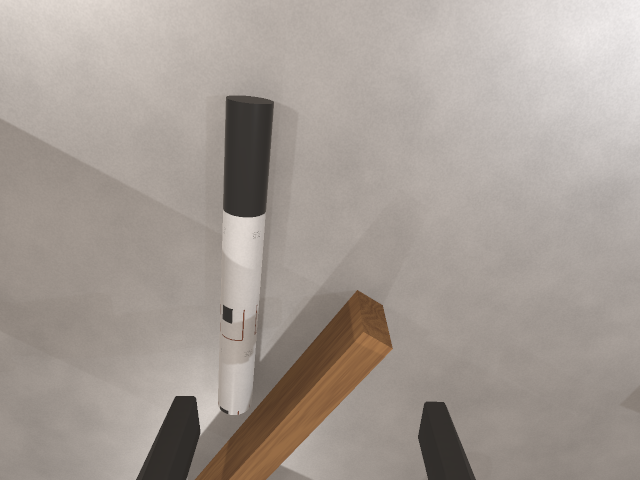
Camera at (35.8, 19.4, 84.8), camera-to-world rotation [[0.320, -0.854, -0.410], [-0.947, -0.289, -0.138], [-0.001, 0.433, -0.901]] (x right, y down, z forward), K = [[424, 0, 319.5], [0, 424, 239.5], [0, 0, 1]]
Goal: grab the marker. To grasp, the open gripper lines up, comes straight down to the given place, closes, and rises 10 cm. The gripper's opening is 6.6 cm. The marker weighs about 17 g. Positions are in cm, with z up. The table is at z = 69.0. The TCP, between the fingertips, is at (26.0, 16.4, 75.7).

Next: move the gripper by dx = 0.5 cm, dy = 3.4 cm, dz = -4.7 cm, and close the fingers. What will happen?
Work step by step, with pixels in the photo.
Open fingertips: (144, 285) and (317, 290)
Their height above the table: 2.0 cm
Way in: clear.
Between the pads: nothing. They close 0.4 cm short of it.
Answer: The fingers miss it, and close on air.

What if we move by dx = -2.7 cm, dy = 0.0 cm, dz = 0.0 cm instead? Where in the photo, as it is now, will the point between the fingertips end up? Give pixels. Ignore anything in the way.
(284, 473)

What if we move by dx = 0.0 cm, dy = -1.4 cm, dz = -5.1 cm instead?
(344, 323)
